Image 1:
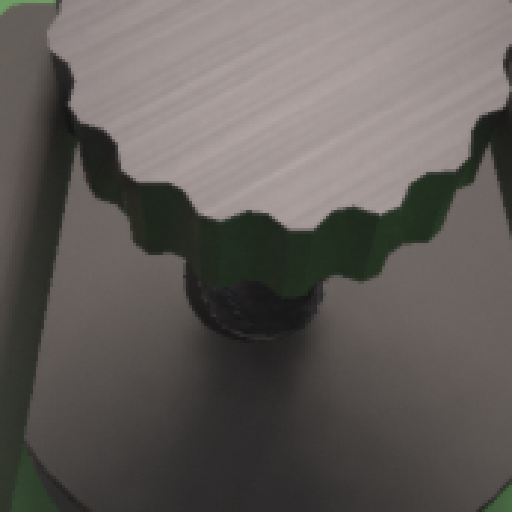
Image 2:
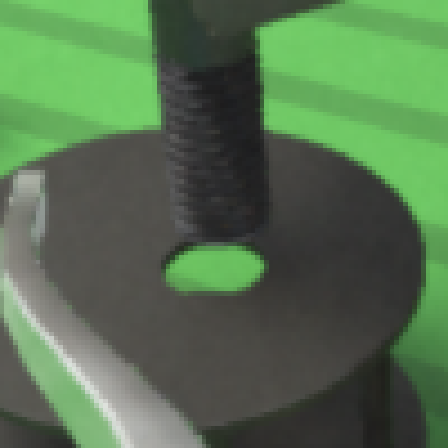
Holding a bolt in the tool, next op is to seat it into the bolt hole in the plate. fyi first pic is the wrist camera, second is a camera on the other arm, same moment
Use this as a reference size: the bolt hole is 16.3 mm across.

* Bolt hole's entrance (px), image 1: (247, 275)
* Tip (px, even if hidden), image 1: (262, 277)
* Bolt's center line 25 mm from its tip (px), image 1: (268, 201)
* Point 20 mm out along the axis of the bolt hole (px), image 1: (250, 219)
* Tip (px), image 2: (222, 221)
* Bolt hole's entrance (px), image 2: (213, 264)
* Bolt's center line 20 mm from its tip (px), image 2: (212, 111)
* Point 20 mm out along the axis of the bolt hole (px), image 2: (202, 156)
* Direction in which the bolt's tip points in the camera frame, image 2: [0.08, 0.85, 0.52]
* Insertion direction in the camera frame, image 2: [0.08, 0.85, 0.52]
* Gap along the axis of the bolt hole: 6.5 mm
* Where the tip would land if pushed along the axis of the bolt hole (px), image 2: (225, 255)
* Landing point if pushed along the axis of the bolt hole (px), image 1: (260, 294)

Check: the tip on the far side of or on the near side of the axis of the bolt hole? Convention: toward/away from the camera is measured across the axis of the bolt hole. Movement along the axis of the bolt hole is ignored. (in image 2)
Far side

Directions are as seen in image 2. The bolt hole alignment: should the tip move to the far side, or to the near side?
Near side

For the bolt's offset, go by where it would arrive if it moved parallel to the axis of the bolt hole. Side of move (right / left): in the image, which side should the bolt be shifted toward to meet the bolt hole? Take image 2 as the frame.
Left

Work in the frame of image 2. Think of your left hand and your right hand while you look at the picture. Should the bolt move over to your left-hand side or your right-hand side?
It should move over to the left-hand side.
